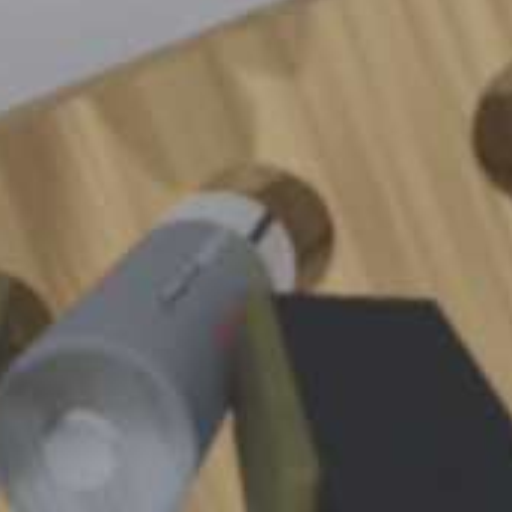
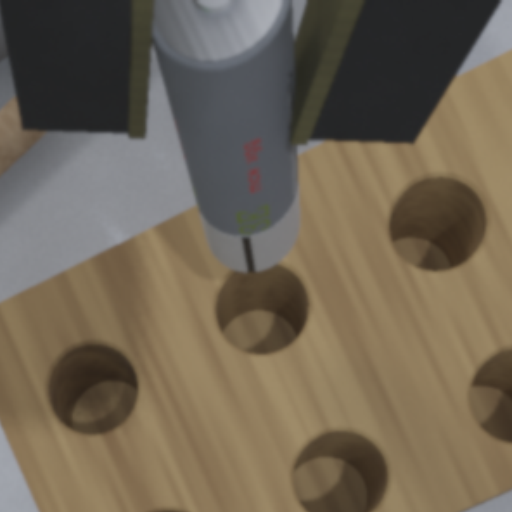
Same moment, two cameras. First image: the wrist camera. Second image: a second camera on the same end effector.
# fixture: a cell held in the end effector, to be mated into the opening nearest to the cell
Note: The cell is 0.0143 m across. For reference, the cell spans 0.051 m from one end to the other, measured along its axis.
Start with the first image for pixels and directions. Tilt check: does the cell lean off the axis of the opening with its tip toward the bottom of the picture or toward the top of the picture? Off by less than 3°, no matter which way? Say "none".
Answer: none
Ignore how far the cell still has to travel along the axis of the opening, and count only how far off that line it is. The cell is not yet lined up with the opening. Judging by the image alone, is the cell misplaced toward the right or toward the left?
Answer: Toward the left
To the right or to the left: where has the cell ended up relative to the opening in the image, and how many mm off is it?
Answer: To the left, 2 mm
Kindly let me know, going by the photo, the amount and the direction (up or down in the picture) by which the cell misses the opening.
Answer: Up, 4 mm
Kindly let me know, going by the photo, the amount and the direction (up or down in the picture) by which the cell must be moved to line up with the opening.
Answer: Down, 4 mm
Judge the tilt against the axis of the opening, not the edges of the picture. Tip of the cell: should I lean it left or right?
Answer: Left.
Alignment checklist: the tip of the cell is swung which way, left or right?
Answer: right
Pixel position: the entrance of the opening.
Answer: (258, 241)
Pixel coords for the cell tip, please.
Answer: (220, 264)
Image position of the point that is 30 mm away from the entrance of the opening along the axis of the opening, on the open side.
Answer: (239, 316)
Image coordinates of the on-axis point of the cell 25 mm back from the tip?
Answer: (166, 337)
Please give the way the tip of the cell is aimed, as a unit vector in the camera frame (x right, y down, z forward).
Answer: [0.22, -0.23, 0.95]
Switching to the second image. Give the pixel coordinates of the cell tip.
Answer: (252, 226)
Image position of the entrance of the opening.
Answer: (262, 307)
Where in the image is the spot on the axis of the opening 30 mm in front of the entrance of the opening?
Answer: (269, 233)
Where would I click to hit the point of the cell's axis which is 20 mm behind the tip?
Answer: (241, 157)
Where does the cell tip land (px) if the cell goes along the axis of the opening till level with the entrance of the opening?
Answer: (249, 288)
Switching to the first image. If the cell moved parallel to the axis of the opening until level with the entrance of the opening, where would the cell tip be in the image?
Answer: (238, 209)
